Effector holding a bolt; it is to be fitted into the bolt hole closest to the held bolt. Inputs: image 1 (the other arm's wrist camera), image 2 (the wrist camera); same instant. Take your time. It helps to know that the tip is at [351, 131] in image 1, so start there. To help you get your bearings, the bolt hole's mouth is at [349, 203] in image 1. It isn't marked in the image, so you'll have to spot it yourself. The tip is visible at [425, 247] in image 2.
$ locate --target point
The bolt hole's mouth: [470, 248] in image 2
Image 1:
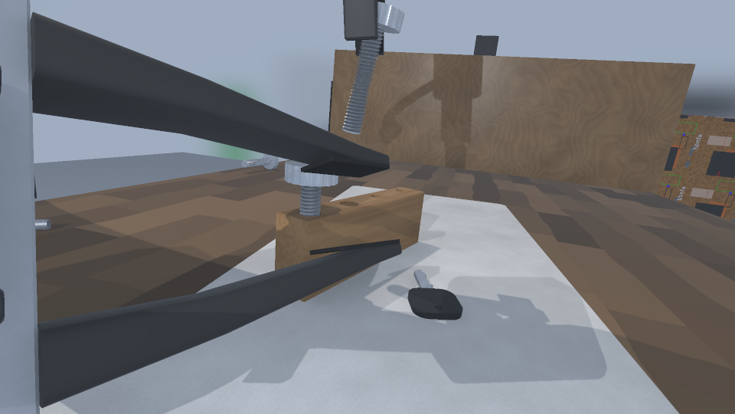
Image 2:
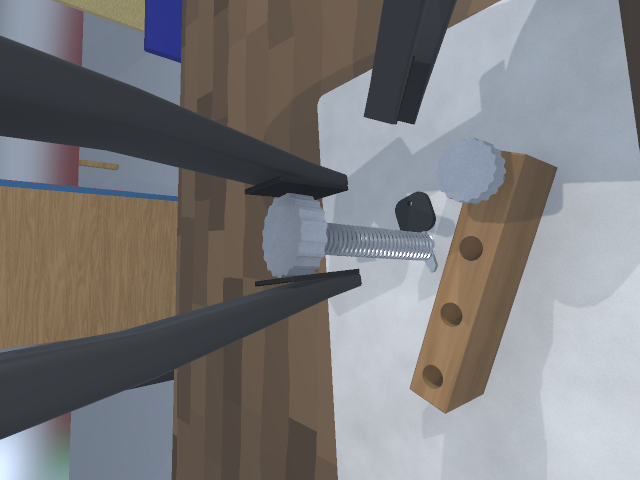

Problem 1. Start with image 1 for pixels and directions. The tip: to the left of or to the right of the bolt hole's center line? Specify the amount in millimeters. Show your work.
Tip at [351, 131], bolt hole at [349, 203]
Gap along the axis ≈ 45.2 mm
Pushed straight in, it lands at [345, 203]
Its miss has a component of 3.8 px to the left
Scale that way ≈ 1.55 px/mm
Offset = 3.8 / 1.55 = 2.5 mm
Answer: Left, 2.5 mm
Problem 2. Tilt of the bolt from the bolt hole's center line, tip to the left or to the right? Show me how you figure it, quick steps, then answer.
Tip at [351, 131]
50 mm back along its center line: [370, 44]
If it were straight, that would be at [357, 43]
The difference has a component of 12.9 px to the right
At about 1.75 px/mm, that's 12.9 / 1.75 = 7.4 mm
Its tail end leans asin(7.4 / 50) = 9° that way, so its tip points to the left
Answer: Left
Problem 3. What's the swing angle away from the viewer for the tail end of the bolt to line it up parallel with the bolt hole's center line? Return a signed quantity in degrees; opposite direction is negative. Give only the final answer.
6
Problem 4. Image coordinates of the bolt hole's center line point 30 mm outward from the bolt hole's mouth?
[353, 157]
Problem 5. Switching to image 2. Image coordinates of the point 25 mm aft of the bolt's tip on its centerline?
[380, 243]
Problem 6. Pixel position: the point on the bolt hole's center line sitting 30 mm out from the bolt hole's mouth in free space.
[439, 248]
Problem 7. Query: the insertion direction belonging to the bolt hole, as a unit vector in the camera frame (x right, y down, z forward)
[0.73, 0.03, 0.68]
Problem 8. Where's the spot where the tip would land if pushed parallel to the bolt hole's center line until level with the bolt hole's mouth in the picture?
[475, 247]
